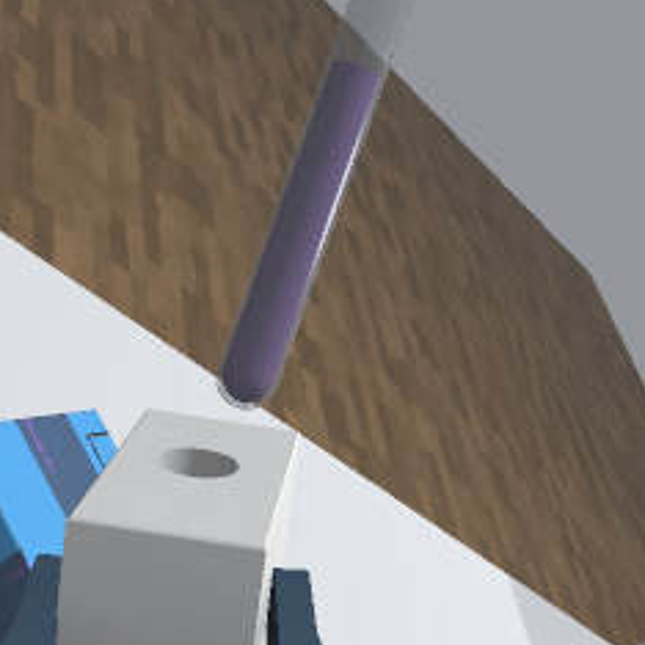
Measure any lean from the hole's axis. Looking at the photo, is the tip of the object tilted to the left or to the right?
To the left.
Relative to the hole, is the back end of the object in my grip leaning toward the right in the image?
Yes
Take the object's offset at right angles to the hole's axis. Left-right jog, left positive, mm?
4 mm
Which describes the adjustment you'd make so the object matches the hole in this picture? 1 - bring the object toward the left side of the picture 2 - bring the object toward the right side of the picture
1
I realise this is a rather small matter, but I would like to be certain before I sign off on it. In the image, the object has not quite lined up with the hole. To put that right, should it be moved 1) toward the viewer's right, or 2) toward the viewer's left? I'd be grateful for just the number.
2
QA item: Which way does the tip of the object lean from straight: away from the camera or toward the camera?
The tip leans 20° toward the camera.
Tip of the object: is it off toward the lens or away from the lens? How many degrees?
Toward the lens, 20°
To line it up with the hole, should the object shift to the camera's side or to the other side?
the camera's side
